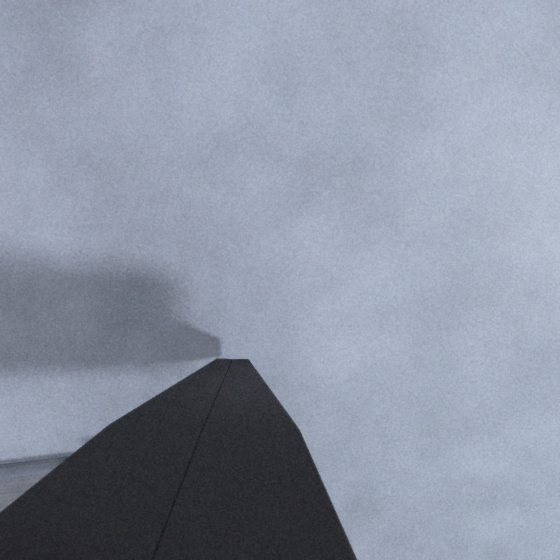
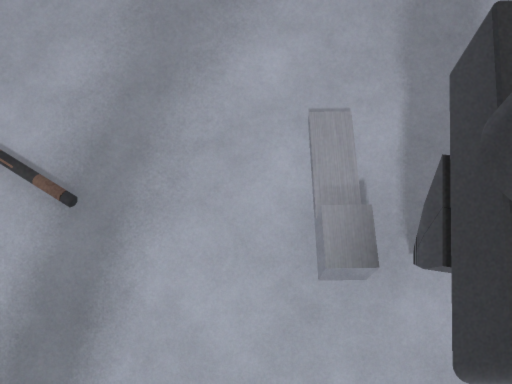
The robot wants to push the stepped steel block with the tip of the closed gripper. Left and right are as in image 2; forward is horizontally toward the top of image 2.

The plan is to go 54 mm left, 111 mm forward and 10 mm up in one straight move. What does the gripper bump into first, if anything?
Nothing
